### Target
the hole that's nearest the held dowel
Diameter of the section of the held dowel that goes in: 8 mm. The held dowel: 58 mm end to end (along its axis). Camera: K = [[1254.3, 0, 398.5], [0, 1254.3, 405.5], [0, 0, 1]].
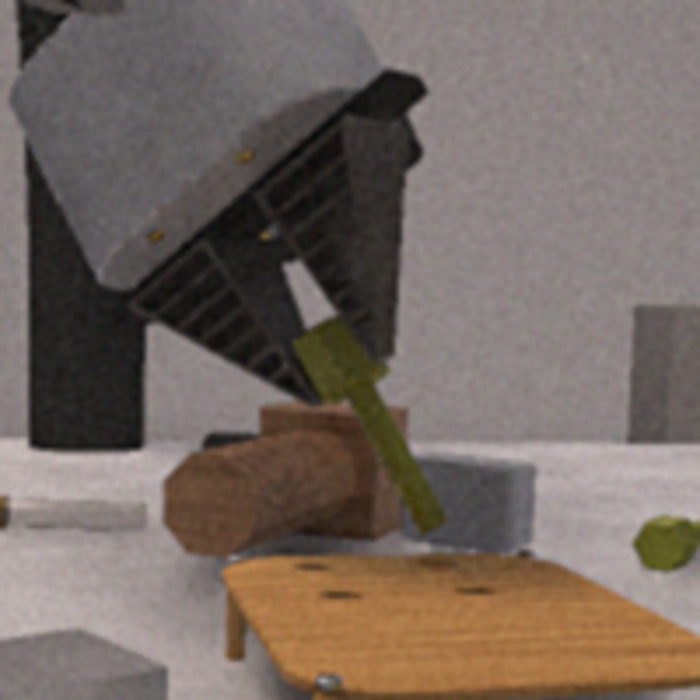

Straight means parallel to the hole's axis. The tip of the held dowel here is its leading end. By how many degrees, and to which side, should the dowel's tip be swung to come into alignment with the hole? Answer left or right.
31 degrees, left
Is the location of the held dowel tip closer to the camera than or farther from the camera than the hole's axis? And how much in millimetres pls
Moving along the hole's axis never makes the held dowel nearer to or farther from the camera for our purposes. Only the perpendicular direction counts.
Hard to tell from this view: somewhere between 4 mm closer and 15 mm farther. I'd look again from closer, or from another side.
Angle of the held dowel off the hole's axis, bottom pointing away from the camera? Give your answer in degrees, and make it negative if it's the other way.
-15
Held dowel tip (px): [435, 528]
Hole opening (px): [438, 564]
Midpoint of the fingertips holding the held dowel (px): [352, 381]
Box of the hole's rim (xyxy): [419, 560, 456, 567]
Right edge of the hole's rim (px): [456, 564]
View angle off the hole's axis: 79 deg
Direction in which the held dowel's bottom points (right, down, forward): [0.47, 0.86, -0.17]
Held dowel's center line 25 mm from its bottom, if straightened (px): [438, 428]
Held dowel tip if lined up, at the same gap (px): [439, 528]
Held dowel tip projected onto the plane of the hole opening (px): [433, 563]
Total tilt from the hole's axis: 34 deg
